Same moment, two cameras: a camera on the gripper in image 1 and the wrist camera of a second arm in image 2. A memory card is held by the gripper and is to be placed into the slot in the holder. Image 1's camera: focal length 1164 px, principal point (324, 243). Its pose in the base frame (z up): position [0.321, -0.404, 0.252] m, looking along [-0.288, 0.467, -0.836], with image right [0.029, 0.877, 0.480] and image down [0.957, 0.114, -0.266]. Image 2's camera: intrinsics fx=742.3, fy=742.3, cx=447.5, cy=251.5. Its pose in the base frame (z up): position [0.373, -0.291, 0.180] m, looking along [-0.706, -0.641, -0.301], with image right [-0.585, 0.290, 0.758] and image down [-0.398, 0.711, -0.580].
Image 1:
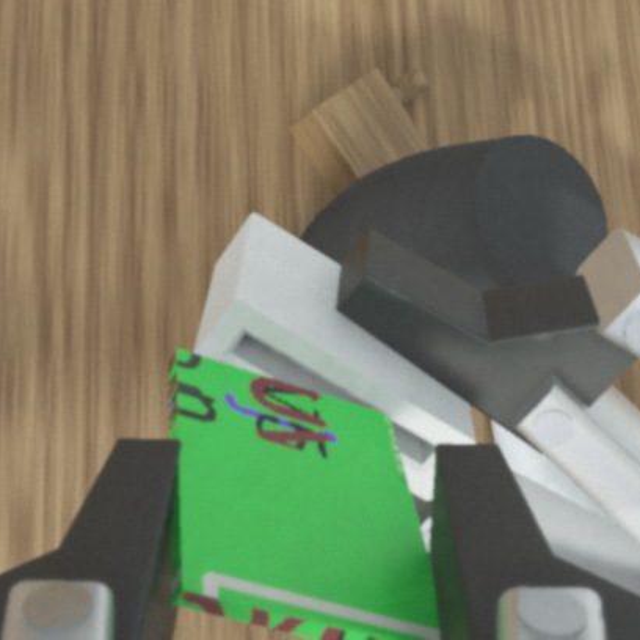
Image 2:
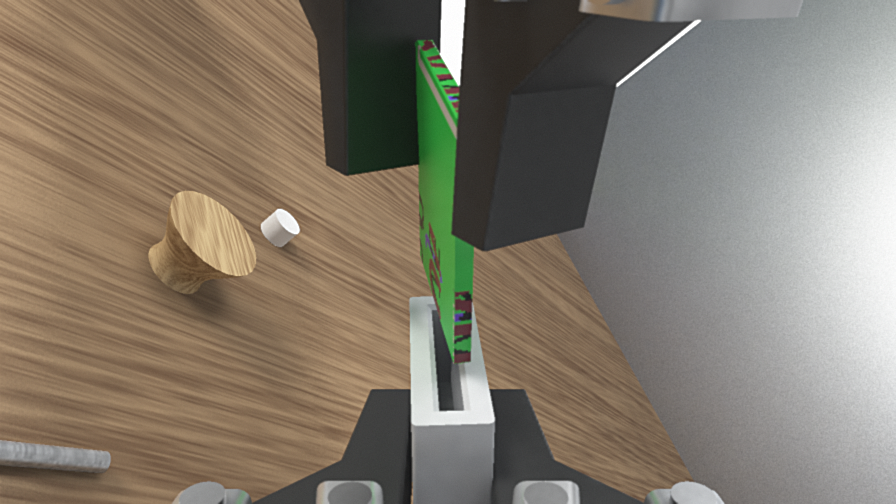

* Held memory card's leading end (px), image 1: (281, 389)
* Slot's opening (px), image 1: (335, 403)
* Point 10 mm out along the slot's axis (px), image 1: (334, 457)
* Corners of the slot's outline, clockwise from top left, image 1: (244, 335), (438, 450), (423, 469), (229, 355)
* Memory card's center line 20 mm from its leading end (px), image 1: (302, 525)
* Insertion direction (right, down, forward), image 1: [0.02, -0.40, 0.92]
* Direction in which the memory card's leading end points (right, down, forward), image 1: [-0.12, -0.49, 0.86]
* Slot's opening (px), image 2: (446, 350)
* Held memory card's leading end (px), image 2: (443, 304)
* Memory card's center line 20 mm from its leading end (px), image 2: (442, 170)
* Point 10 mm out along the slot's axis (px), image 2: (446, 279)
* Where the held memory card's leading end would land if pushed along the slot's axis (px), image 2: (443, 325)
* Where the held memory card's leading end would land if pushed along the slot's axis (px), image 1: (283, 373)
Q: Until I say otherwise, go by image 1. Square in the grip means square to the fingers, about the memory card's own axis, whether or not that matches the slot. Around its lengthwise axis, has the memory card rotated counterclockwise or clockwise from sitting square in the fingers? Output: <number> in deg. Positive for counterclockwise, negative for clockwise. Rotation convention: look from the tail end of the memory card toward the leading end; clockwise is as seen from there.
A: -25
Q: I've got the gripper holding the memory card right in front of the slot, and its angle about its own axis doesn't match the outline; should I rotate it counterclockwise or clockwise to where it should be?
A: Rotate it 8° clockwise.
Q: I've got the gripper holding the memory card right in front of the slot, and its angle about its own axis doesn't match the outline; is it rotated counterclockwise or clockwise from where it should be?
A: It's rotated 8° counterclockwise from where it should be.
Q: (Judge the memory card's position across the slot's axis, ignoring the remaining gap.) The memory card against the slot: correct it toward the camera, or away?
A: away
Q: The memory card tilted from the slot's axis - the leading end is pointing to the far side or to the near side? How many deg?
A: 6° to the near side
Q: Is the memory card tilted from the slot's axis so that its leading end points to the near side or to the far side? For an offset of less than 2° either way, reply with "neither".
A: Near side
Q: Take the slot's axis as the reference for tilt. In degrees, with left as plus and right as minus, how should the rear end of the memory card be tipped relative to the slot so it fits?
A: +9°
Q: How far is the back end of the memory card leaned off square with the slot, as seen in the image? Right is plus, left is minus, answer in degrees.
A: 9°
